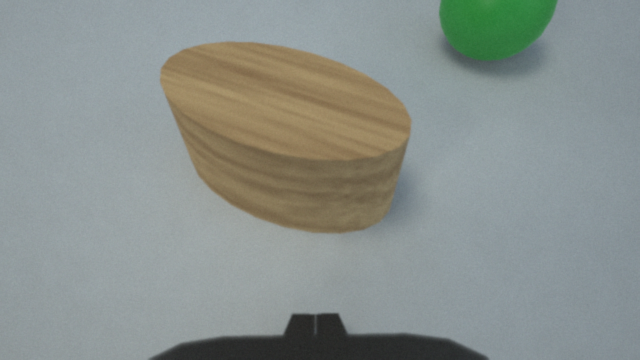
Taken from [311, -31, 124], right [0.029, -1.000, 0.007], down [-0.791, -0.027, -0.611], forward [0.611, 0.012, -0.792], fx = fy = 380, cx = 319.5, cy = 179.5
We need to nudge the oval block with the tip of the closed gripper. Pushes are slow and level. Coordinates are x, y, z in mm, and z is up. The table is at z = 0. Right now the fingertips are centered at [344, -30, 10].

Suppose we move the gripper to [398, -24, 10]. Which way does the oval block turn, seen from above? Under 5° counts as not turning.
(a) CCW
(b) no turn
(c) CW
a
